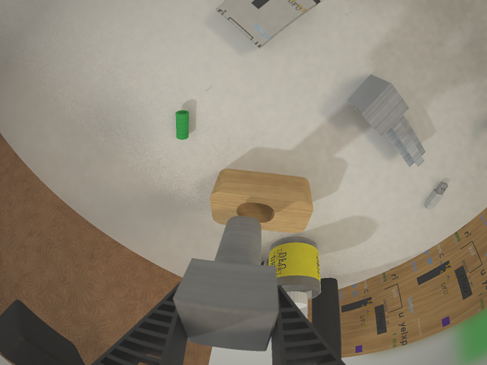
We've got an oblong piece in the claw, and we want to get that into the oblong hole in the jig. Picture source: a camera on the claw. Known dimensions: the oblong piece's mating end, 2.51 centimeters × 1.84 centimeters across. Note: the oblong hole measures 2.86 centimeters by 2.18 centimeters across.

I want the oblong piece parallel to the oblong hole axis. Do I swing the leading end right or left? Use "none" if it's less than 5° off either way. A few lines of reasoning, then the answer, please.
Leading end at [243, 227]
50 mm back along its center line: [234, 279]
If it were straight, that would be at [231, 296]
The difference has a component of 1.7 px right
At about 1.9 px/mm, that's 1.7 / 1.9 = 0.9 mm
Its tail end leans asin(0.9 / 50) = 1° that way, so its leading end points left
=> none
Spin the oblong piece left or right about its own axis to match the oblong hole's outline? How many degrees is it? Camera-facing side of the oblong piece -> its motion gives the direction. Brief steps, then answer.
Across its leading end, its midline runs from [226, 226] to [261, 228]
Matched to the oblong hole, that would run from [226, 225] to [261, 229]
So it's rolled about 2° left
=> 2° right
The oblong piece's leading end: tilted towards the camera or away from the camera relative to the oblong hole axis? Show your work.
If it were straight, the oblong piece would be seen about 54° from end-on
It's seen about 32° from end-on
Its tail end leans 54 - 32 = 22° towards the camera, so its leading end points away from the camera
=> Away
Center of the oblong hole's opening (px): [255, 213]
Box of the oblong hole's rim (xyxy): [236, 202, 274, 222]
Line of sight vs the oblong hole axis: 50°
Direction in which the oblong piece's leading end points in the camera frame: [0.09, -0.31, 0.95]
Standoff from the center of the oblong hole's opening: 13.5 mm
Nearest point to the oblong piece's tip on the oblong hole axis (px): [253, 227]
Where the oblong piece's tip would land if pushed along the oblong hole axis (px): [246, 213]
